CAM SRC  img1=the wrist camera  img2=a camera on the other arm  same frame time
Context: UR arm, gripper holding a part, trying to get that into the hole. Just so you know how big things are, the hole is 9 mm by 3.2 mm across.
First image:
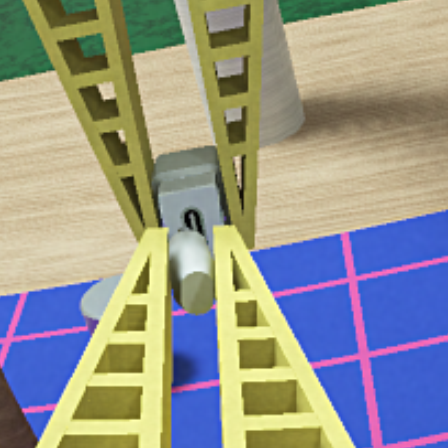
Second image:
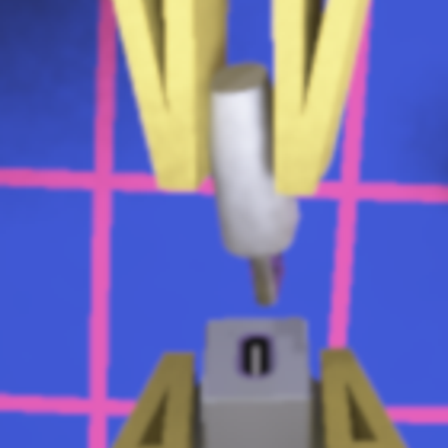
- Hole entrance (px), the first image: (194, 230)
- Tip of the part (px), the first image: (184, 246)
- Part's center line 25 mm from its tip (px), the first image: (197, 292)
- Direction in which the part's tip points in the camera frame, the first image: [-0.11, -0.13, 0.99]
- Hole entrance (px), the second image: (256, 355)
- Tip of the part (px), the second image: (270, 287)
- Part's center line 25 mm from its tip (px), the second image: (238, 80)
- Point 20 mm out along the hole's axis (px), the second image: (250, 196)
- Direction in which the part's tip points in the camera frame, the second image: [0.12, 0.90, 0.42]
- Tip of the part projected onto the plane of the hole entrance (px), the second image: (272, 357)
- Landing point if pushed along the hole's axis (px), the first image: (185, 229)
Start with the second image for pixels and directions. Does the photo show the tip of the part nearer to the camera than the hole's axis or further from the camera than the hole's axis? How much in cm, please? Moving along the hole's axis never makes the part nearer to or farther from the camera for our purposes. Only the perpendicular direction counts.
Nearer, 0.06 cm
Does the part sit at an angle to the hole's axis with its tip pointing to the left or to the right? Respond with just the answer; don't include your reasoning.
Right
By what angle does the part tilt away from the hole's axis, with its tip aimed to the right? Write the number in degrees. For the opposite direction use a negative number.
6.0
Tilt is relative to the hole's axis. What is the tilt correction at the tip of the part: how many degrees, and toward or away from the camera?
2.6° toward the camera
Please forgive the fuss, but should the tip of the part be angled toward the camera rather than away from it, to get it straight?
Yes
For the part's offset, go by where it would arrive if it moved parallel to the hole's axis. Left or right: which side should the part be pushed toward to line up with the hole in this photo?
left
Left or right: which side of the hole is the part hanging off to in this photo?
right
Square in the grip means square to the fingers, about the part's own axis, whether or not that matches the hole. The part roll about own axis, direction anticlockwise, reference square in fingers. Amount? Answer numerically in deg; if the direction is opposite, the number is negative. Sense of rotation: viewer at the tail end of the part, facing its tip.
0.2
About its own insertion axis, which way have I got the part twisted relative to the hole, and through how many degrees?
Clockwise, through 8.9 degrees.
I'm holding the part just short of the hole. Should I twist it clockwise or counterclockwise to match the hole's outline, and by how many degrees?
Counterclockwise, 8.9 degrees.
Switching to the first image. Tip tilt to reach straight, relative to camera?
3.9° toward the camera.
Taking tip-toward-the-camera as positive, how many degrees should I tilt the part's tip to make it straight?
3.9 degrees
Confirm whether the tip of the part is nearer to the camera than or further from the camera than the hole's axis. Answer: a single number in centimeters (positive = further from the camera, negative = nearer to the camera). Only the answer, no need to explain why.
-0.02
